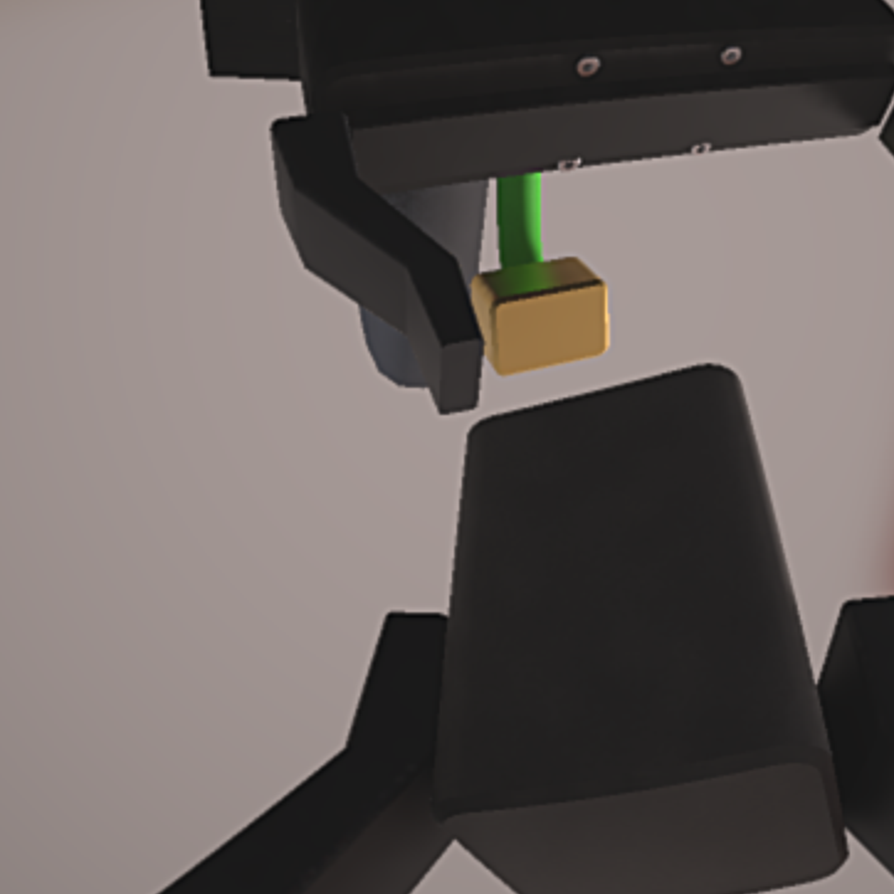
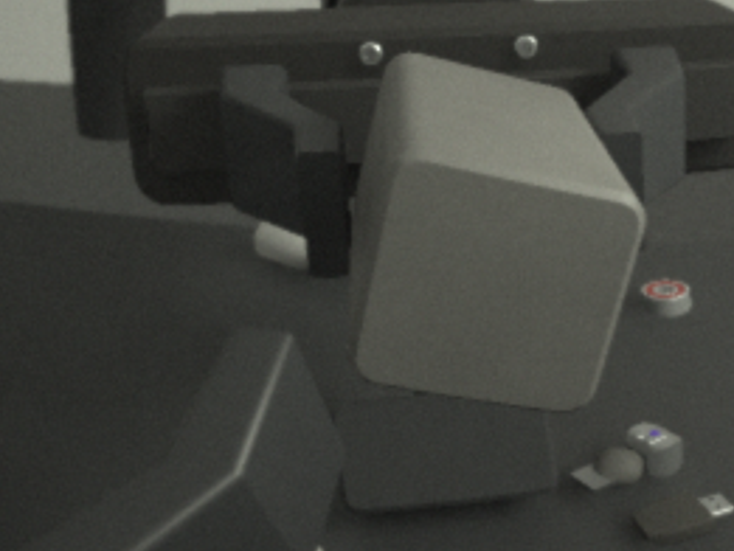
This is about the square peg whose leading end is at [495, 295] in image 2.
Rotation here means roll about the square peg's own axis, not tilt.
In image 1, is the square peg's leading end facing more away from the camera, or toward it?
Away
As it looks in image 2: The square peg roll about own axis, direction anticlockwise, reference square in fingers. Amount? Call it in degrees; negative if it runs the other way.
-17
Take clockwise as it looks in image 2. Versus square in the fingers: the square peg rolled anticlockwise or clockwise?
Clockwise
